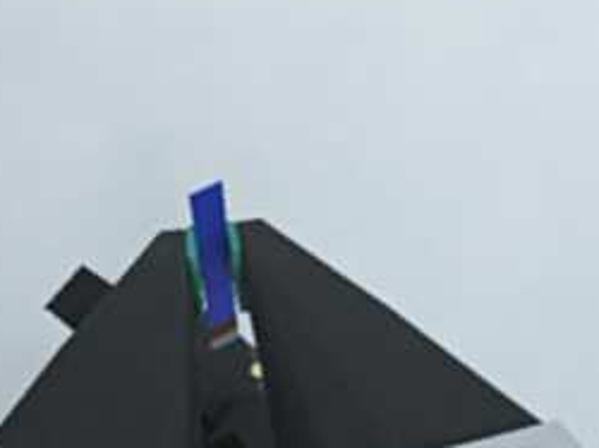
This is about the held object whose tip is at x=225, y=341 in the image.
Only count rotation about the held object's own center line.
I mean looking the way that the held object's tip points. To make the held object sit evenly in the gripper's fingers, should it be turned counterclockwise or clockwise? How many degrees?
23 degrees clockwise
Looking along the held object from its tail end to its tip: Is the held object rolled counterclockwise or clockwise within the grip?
Counterclockwise
